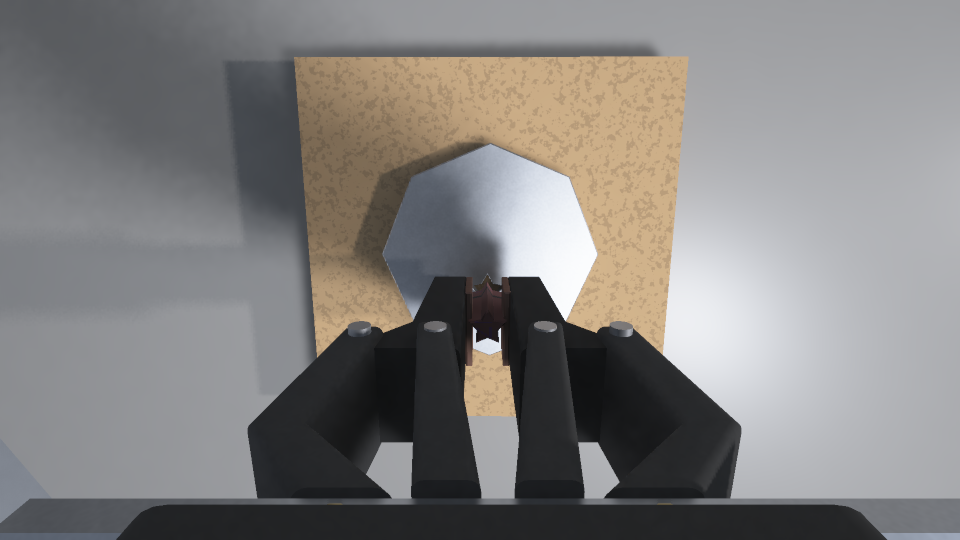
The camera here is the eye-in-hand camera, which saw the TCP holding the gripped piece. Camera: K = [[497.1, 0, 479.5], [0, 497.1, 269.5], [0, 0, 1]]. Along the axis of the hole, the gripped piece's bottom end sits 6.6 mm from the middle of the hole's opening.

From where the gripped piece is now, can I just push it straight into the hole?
Yes. It's lined up and straight, so push it straight in.
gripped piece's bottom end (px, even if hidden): (486, 296)
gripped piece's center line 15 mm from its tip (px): (487, 311)
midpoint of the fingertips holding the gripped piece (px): (486, 311)
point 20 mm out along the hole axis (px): (487, 309)
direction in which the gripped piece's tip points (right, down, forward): [0.01, -0.22, 0.97]
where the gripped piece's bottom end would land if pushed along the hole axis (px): (486, 291)
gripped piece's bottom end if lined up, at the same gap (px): (487, 296)
